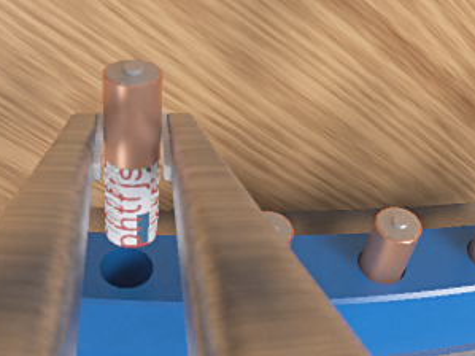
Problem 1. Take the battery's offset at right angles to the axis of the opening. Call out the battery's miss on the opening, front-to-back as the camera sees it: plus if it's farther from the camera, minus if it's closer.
+1.9 mm
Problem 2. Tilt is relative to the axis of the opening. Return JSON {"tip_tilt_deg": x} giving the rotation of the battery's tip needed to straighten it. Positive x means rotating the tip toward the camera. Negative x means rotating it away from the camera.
{"tip_tilt_deg": -6.0}
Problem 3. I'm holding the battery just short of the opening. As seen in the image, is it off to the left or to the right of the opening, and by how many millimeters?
To the right, 1.4 mm
